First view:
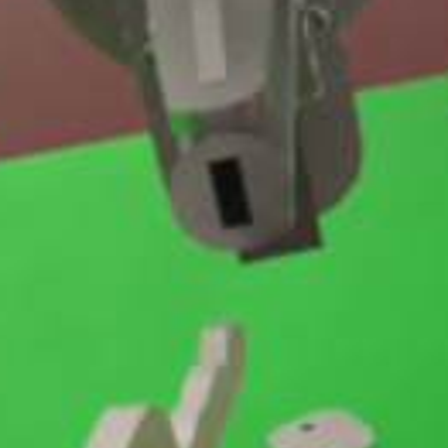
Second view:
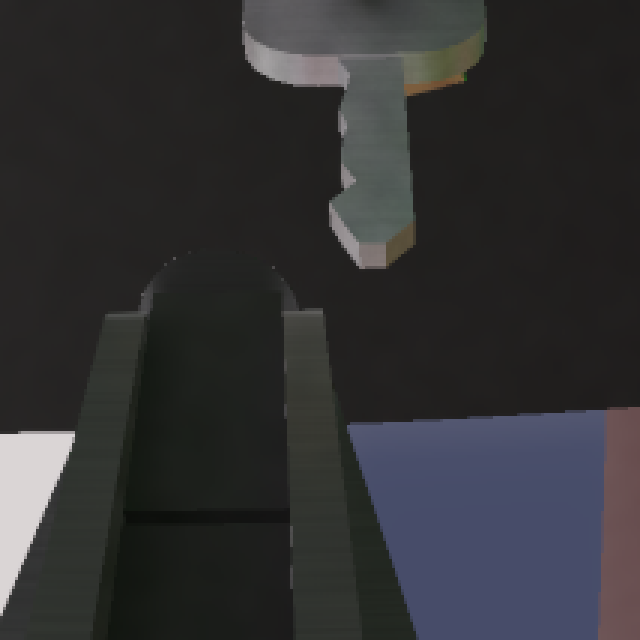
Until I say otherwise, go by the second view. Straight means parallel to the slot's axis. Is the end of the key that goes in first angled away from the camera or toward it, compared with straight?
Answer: away
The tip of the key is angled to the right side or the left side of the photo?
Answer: It is angled to the left side.
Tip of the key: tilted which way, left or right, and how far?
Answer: 3° to the left
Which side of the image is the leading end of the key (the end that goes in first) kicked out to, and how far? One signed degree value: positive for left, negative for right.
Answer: 3°
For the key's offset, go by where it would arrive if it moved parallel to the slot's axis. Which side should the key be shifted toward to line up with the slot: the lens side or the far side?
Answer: the far side
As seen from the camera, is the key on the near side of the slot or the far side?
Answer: near
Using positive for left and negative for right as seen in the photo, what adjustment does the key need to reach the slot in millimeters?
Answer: +13.2 mm
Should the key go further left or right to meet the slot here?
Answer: left
